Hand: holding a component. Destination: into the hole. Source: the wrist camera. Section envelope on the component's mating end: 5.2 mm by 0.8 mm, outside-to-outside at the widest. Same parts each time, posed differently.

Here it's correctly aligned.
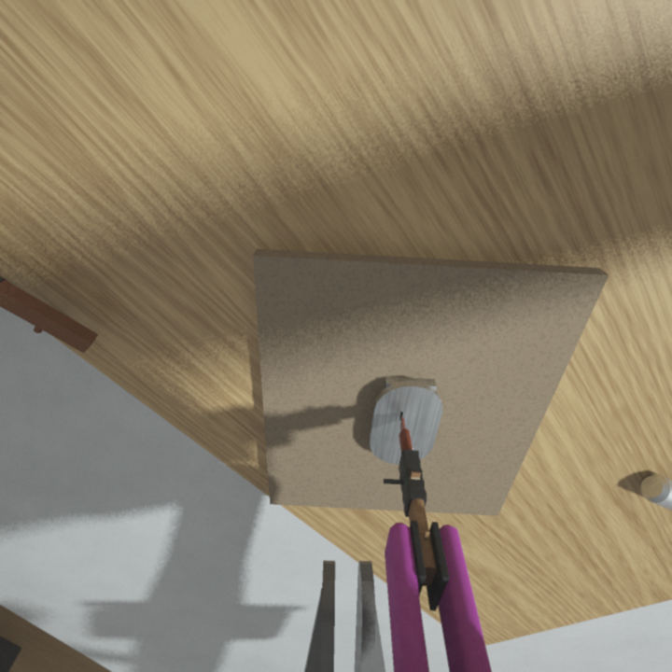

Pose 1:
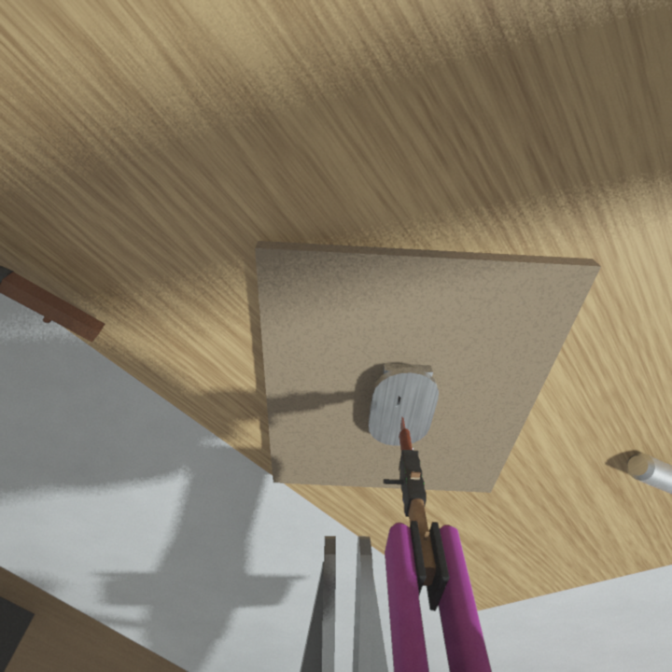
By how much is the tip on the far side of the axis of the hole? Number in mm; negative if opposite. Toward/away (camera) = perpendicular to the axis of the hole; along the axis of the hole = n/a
0
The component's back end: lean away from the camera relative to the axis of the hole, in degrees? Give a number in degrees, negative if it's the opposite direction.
-3
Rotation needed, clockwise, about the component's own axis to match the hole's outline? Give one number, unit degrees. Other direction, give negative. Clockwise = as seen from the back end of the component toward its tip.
1
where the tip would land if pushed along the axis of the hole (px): (399, 401)
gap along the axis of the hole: 10 mm

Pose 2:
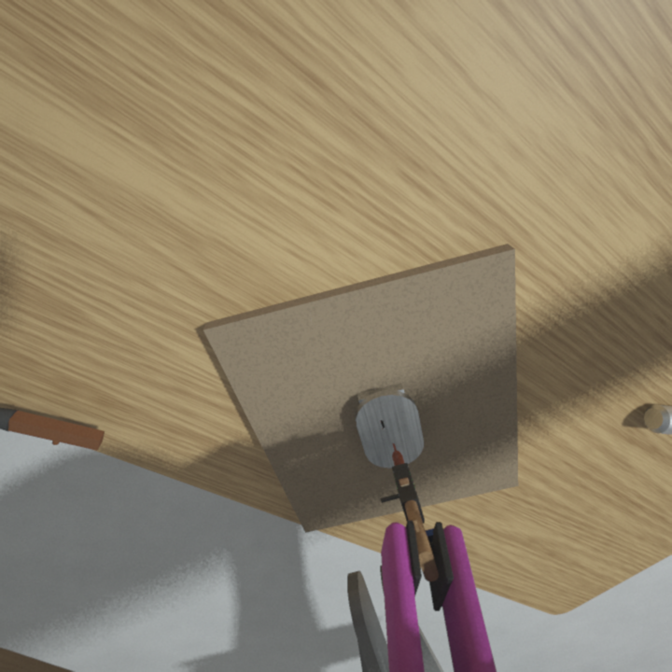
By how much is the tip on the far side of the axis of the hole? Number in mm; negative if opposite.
2
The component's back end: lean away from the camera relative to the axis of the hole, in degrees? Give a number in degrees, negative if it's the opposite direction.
-15
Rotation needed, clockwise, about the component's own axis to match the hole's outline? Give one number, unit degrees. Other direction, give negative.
2
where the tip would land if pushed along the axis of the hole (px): (389, 427)
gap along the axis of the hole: 11 mm

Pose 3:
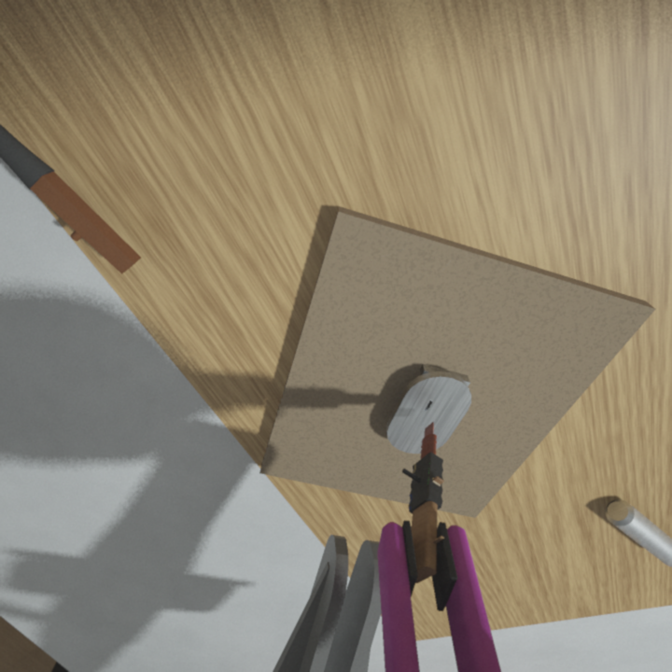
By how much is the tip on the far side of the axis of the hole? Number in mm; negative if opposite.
4
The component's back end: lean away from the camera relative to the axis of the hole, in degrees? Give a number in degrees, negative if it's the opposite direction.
-5
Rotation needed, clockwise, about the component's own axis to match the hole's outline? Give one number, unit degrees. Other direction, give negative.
-14
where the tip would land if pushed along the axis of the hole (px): (427, 412)
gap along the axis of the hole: 6 mm

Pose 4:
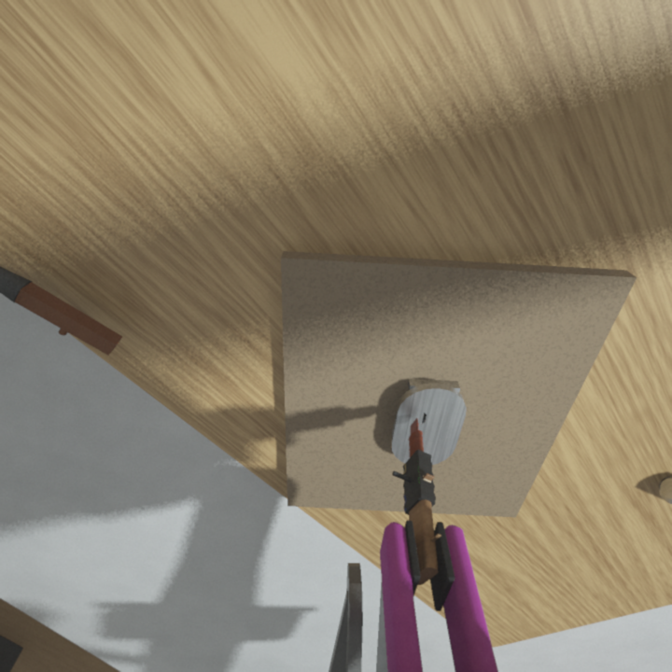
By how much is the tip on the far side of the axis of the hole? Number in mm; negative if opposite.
-1
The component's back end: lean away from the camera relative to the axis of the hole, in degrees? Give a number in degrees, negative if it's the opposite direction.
-2
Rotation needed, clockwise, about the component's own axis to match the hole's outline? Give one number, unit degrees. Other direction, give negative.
-21
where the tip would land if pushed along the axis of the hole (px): (413, 418)
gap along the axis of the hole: 2 mm

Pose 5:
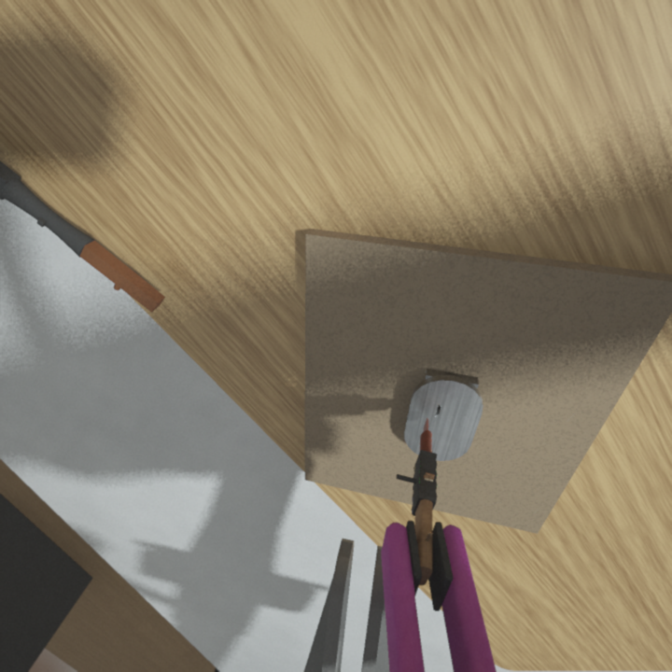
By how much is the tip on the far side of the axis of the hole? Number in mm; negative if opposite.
3
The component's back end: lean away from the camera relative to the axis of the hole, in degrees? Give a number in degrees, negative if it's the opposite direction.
0
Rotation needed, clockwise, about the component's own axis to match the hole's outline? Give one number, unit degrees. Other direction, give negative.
-5
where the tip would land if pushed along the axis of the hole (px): (426, 415)
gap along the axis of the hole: 3 mm

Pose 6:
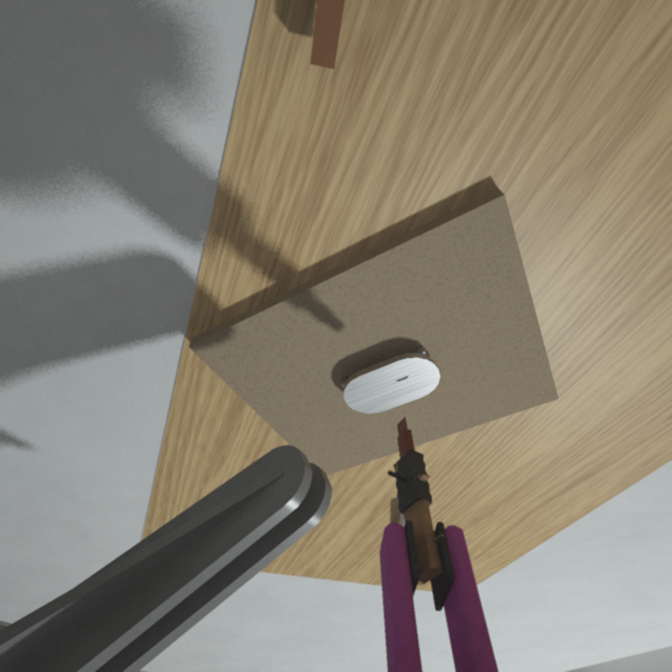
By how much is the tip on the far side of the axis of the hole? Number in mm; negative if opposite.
-2
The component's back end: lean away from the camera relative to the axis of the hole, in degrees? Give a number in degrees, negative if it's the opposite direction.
-7
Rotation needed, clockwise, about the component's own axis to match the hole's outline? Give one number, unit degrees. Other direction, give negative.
30
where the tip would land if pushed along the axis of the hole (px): (393, 376)
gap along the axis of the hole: 23 mm

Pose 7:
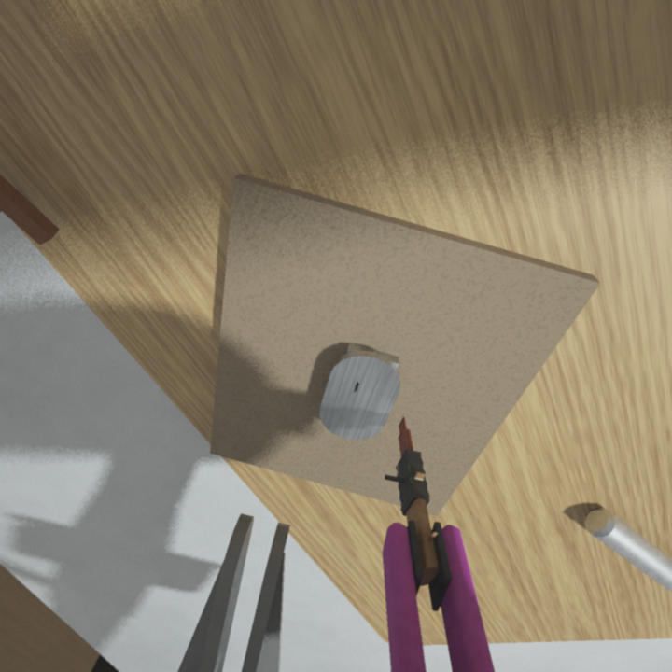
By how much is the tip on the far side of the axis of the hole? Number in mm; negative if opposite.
14
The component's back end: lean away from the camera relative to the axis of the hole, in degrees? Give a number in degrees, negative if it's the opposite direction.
-1
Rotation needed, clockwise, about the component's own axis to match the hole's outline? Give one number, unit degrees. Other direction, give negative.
-3
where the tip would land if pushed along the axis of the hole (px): (402, 420)
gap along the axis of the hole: 0 mm
